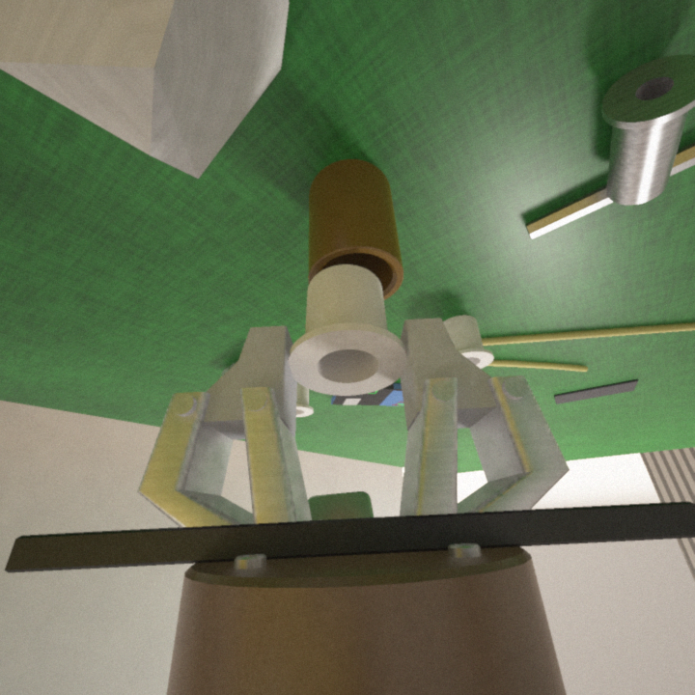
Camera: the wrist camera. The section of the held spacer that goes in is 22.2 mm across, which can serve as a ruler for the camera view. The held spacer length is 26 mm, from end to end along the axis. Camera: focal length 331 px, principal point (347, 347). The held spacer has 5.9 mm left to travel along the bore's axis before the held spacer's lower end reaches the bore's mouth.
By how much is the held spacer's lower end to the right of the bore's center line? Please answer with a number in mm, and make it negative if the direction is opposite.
-3.6
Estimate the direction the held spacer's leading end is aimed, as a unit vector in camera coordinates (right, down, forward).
[-0.03, -0.81, 0.59]
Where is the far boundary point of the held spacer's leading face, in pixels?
(346, 318)
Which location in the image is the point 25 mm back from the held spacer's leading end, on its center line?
(347, 364)
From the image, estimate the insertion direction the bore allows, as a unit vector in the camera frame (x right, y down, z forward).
[-0.05, -0.89, 0.46]
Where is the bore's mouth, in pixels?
(356, 281)
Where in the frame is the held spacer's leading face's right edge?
(382, 291)
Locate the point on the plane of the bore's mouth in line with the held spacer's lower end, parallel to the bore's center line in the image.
(344, 278)
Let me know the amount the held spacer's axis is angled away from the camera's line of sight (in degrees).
44.7°
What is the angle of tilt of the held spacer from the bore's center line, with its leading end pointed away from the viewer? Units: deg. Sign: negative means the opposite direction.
9.0
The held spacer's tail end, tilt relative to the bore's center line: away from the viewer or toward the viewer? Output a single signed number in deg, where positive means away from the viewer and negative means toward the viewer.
-9.0
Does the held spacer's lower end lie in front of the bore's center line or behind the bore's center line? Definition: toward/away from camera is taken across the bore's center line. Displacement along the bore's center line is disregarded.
In front
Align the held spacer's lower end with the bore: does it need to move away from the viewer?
Yes
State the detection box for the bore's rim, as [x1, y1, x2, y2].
[318, 255, 392, 303]
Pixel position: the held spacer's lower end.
(344, 294)
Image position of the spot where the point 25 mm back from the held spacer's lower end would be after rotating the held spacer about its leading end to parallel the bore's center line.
(348, 371)
